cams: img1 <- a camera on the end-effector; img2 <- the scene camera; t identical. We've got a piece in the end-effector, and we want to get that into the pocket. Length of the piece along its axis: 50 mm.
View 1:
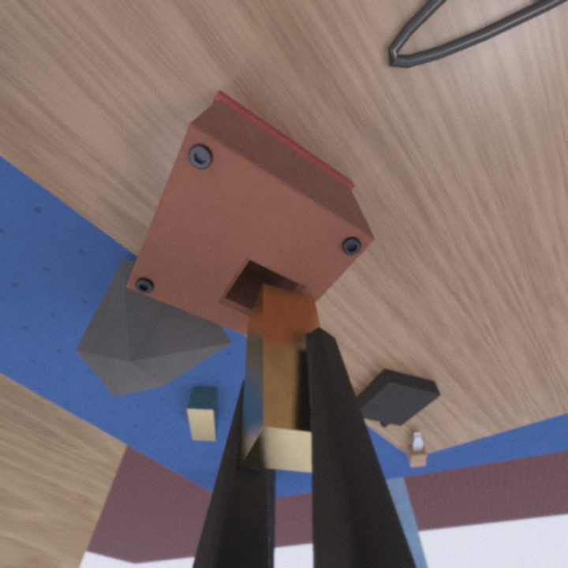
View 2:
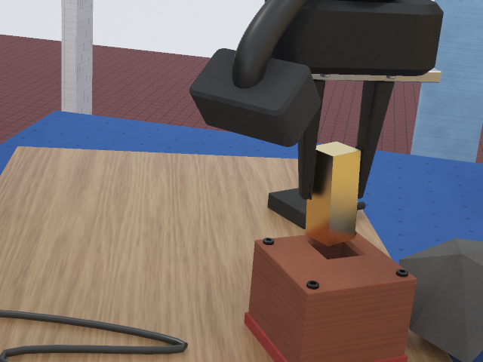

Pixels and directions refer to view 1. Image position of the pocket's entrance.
(260, 294)

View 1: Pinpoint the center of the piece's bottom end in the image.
(279, 309)

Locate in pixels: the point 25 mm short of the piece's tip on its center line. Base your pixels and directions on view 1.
(283, 364)

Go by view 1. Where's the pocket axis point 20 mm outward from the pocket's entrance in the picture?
(257, 335)

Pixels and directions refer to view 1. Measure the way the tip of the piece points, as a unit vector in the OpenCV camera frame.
[-0.06, -0.60, 0.80]

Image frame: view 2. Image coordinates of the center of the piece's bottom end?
(329, 236)

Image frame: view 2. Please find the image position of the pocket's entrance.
(336, 247)

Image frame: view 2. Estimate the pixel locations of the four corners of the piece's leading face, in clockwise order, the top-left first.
(305, 234), (331, 227), (354, 238), (328, 246)

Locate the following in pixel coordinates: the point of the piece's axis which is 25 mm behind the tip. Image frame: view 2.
(332, 193)

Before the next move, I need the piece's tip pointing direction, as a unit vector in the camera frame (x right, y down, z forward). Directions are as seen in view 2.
[-0.01, 0.94, 0.34]

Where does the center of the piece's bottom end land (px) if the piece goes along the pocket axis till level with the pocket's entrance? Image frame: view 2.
(329, 241)

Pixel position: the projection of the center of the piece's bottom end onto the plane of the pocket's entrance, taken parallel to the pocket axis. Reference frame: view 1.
(279, 304)

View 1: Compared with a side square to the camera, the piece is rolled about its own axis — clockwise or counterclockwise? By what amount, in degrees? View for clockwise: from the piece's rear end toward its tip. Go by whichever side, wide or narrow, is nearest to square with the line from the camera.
23° clockwise

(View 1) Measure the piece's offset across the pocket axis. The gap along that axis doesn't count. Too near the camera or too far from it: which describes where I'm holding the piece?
Too far from it.

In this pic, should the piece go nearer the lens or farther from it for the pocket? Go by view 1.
Nearer

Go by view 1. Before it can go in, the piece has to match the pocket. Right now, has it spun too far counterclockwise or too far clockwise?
counterclockwise

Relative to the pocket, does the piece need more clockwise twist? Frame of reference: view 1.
Yes.

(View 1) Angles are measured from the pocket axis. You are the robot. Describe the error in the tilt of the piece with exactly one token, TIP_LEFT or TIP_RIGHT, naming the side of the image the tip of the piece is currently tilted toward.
TIP_LEFT

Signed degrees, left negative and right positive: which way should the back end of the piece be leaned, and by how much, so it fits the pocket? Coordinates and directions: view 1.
-3°

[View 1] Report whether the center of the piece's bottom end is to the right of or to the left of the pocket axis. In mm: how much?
7.2 mm right

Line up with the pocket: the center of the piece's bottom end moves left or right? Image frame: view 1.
left

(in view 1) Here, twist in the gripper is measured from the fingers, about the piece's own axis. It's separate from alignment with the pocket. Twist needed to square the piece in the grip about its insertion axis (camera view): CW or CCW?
CW

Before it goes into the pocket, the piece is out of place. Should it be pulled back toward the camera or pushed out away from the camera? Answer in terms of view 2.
Pulled back
